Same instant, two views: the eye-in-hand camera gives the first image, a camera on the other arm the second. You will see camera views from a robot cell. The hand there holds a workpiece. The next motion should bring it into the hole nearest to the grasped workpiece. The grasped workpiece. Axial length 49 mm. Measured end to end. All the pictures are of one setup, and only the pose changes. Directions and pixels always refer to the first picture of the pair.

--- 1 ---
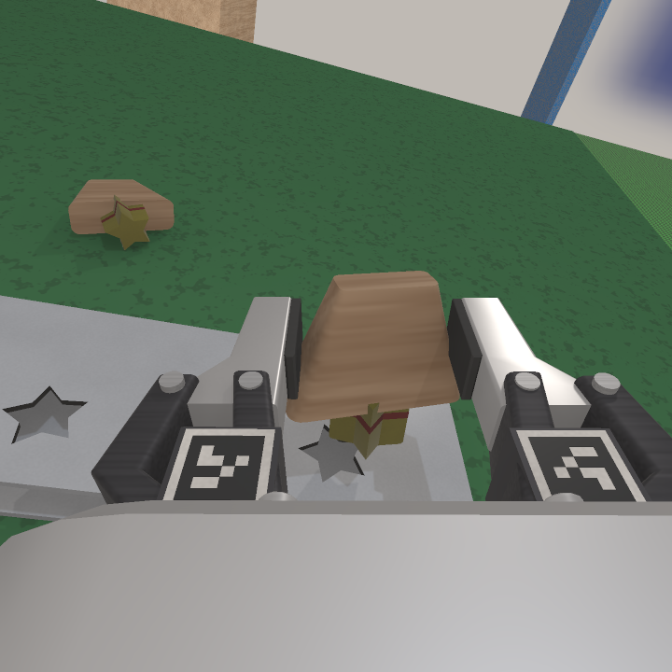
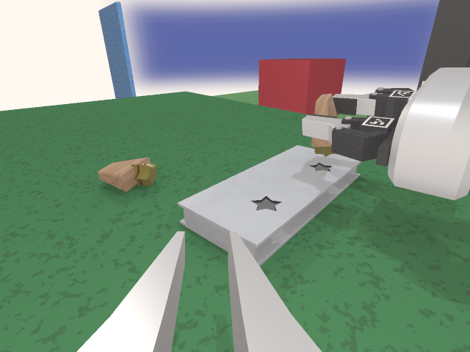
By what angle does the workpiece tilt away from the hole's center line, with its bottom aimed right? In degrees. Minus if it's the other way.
10
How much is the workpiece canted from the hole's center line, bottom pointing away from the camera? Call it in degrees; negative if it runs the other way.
-5
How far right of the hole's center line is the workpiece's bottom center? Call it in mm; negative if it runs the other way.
6.6
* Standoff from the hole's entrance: 13.1 mm

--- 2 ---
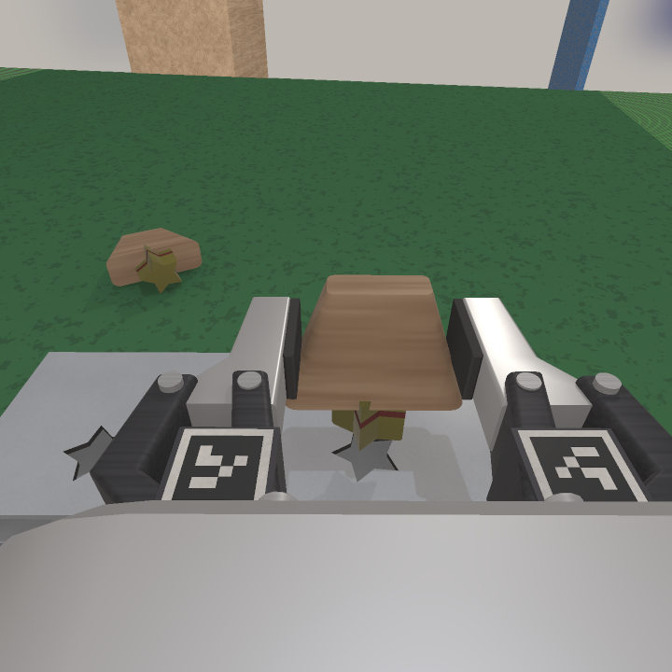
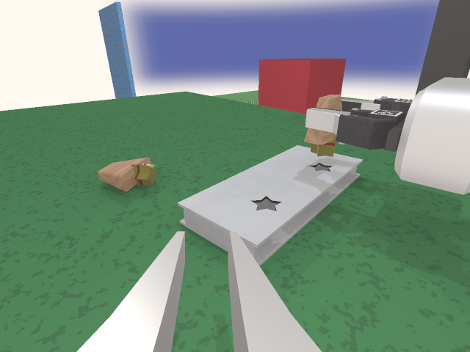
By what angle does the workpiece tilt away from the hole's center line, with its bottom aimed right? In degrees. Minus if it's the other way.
0
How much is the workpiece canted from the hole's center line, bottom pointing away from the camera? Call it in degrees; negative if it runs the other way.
0
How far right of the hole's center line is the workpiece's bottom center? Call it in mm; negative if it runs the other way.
0.0
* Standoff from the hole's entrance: 13.4 mm
